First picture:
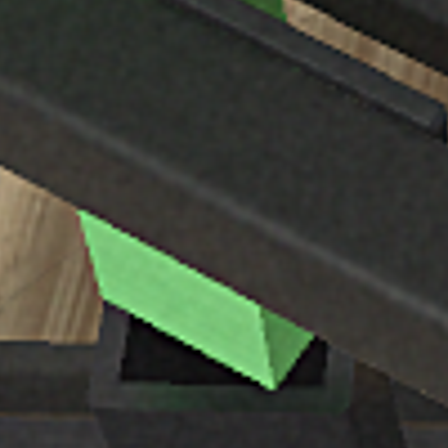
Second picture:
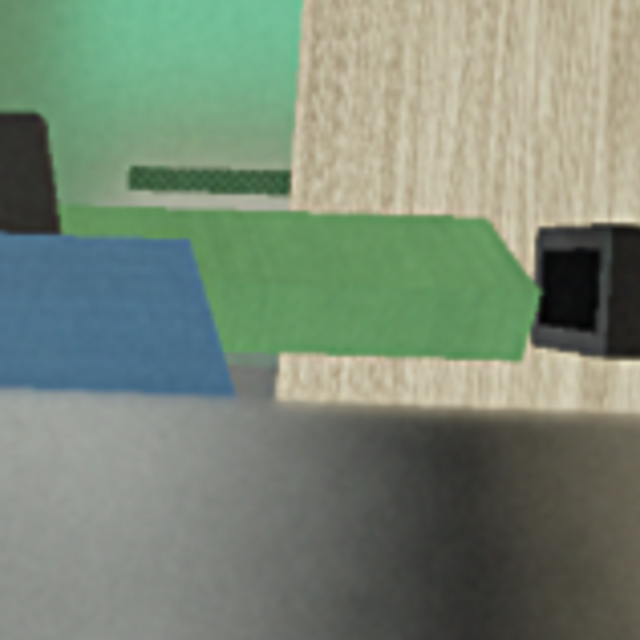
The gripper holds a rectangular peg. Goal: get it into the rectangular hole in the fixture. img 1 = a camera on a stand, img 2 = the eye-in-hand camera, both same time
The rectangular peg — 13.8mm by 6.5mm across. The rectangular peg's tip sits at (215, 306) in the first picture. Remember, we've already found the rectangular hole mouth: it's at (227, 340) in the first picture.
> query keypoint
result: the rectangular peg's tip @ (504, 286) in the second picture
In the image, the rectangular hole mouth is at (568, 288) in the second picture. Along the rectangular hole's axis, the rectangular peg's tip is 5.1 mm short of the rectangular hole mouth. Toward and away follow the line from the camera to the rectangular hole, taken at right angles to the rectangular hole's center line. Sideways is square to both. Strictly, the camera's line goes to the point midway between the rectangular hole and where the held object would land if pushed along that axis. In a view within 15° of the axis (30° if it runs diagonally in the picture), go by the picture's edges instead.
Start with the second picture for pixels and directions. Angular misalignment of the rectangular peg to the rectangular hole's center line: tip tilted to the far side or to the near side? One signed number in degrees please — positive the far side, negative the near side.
4

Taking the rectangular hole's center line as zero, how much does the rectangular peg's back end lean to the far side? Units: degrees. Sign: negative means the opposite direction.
-4

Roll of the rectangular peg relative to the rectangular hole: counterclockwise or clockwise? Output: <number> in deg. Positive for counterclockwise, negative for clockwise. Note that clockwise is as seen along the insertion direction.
-27

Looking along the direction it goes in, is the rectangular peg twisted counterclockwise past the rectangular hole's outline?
No.

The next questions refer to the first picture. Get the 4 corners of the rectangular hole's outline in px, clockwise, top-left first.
(133, 294), (334, 299), (323, 387), (118, 382)

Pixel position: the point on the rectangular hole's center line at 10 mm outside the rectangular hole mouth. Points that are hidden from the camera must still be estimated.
(202, 270)

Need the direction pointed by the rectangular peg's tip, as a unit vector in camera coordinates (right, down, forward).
[-0.07, 0.54, 0.84]

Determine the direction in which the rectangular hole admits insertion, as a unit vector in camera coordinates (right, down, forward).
[0.00, 0.55, 0.83]

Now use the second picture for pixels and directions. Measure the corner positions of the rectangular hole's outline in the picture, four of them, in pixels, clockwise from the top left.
(542, 248), (602, 247), (597, 334), (537, 325)

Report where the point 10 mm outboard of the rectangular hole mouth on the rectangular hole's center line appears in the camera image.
(443, 283)

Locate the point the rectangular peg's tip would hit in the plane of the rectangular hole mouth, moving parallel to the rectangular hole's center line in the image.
(568, 289)

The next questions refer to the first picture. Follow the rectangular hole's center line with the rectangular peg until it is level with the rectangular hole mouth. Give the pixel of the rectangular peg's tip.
(228, 341)
